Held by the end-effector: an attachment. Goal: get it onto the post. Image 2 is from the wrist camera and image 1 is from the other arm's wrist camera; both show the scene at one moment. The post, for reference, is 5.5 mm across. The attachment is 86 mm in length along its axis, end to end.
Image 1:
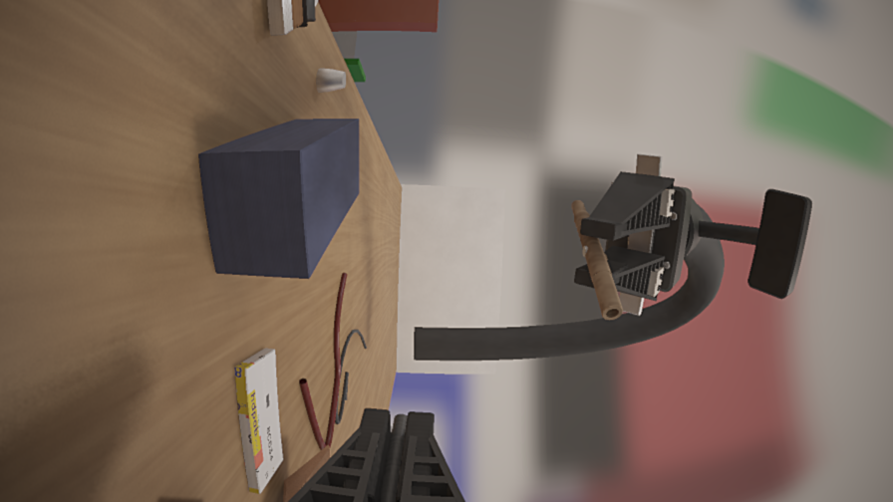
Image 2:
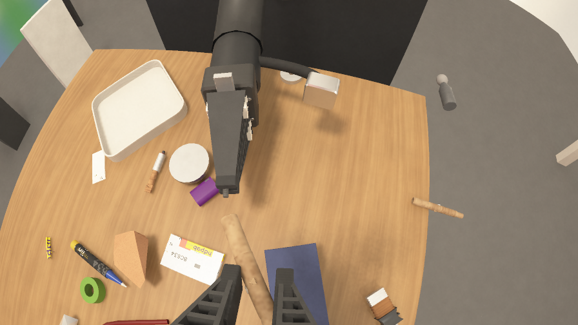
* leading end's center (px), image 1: x=612, y=313
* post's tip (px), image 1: x=401, y=419
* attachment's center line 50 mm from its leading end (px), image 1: x=590, y=242
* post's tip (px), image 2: x=225, y=197
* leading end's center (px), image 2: x=228, y=217
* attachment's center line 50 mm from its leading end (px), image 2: x=264, y=305
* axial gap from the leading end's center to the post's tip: 45.3 mm
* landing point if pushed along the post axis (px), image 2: x=230, y=145
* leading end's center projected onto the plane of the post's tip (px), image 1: x=655, y=374
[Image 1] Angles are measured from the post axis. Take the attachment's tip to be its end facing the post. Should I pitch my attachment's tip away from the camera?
No.
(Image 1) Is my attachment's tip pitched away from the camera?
Yes.
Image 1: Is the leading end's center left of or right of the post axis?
right
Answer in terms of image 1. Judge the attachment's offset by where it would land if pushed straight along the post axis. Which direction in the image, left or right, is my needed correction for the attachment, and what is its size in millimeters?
Left, 87.8 mm
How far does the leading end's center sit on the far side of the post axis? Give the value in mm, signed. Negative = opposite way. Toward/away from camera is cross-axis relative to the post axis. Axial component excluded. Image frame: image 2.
-88.3
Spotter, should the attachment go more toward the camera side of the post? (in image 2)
No
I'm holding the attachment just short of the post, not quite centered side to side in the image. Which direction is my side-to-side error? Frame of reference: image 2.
Rightward.
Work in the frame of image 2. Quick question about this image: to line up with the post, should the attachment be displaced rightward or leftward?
It should be displaced leftward.
